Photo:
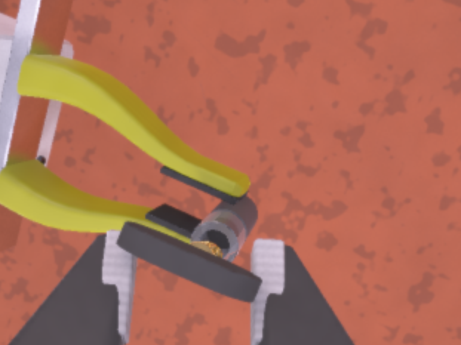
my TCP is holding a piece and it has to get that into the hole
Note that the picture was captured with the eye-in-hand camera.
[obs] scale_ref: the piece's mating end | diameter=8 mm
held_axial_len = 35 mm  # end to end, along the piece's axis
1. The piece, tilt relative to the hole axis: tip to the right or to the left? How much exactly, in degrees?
left, 4.9°
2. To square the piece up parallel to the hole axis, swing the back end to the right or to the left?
left
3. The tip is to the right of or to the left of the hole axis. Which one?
right
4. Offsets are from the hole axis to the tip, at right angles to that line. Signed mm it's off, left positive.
-1.3 mm
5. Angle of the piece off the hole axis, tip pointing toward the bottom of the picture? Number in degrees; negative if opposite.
17.2
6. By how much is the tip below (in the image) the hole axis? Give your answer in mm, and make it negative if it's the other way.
-1.1
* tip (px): (206, 257)
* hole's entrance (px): (213, 245)
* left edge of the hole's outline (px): (198, 244)
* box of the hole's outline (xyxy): [198, 229, 229, 260]
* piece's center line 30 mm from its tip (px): (184, 261)
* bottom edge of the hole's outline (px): (213, 260)
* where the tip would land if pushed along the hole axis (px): (218, 241)
